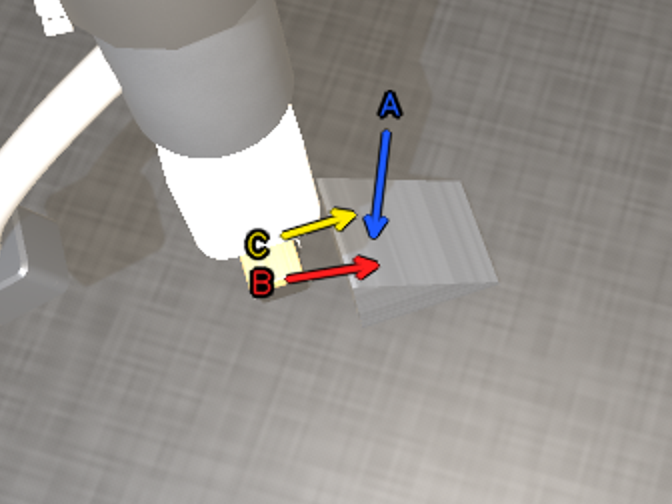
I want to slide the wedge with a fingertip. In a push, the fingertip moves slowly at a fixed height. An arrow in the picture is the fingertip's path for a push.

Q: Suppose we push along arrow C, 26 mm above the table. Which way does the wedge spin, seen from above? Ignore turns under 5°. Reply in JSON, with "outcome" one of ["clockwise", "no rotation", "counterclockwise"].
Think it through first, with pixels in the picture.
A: The push goes from (284, 235) to (351, 215).
In the picture, it goes mostly right.
The center of mass is at (390, 246). Projected to the push's height, it's at (389, 236).
The push's line passes above the center of mass.
Pushing right, above the center of mass, turns it clockwise.
Answer: {"outcome": "clockwise"}
